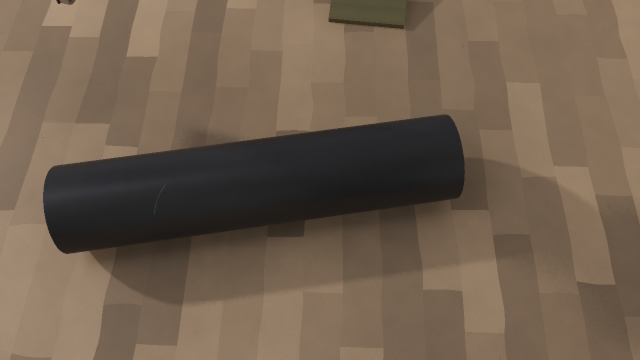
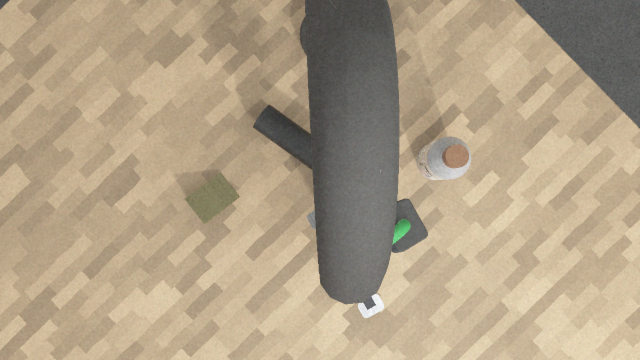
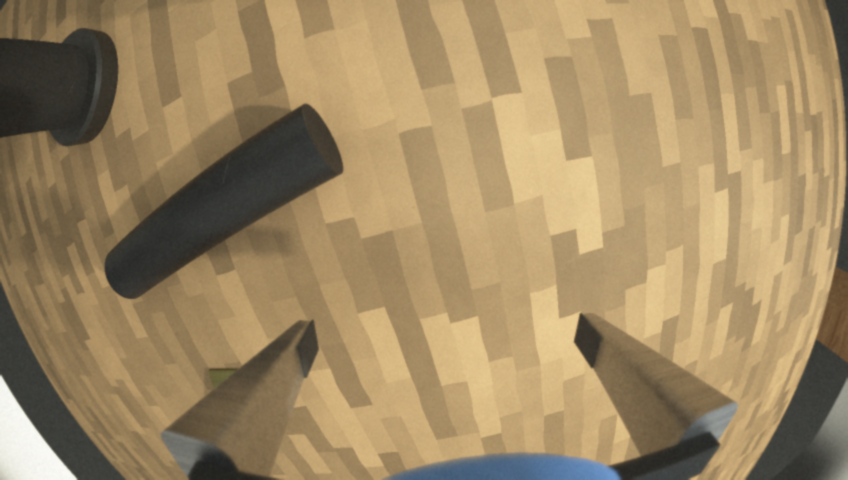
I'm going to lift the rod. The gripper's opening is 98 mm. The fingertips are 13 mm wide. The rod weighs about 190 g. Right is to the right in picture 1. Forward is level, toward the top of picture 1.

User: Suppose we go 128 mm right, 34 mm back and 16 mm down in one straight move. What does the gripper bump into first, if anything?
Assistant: Nothing
